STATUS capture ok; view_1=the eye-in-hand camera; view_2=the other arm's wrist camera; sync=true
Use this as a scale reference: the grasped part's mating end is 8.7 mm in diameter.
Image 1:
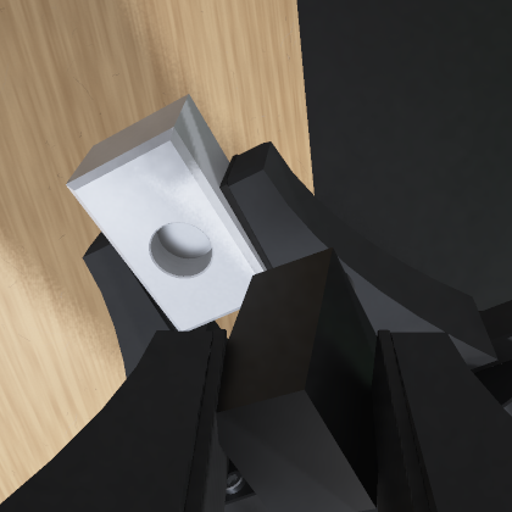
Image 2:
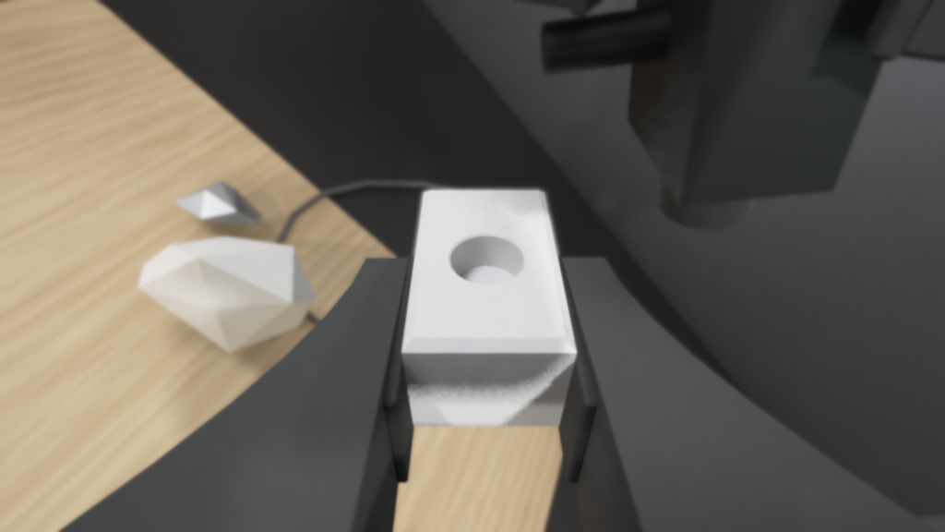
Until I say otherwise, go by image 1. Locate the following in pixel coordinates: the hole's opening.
[181, 251]

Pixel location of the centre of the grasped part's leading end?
[325, 289]

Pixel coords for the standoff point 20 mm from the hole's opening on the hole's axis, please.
[159, 324]

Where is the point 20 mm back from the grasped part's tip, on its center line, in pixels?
[306, 383]

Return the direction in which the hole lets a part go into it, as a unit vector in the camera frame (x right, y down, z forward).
[0.00, -0.60, 0.80]

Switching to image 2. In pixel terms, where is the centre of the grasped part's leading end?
[702, 205]

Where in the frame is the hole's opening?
[487, 257]

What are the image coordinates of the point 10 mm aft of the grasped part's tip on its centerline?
[721, 108]

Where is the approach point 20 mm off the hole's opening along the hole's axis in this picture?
[491, 116]

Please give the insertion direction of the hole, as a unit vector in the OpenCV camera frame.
[0.00, 0.74, 0.67]

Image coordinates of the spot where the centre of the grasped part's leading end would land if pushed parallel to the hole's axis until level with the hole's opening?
[663, 303]

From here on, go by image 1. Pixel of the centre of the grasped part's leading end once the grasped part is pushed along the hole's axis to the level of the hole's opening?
[321, 240]

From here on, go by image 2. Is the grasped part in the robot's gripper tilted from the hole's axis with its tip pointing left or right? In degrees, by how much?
8 degrees right

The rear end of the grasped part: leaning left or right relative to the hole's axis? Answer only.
Left

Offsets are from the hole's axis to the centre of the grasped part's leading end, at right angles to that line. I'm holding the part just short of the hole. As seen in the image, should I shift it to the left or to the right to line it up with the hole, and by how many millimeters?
To the left, 23 mm

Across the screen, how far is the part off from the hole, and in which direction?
23 mm to the right

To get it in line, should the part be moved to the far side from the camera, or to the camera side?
To the far side from the camera, 2 mm.

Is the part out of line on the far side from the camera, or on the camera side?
On the camera side, 2 mm.
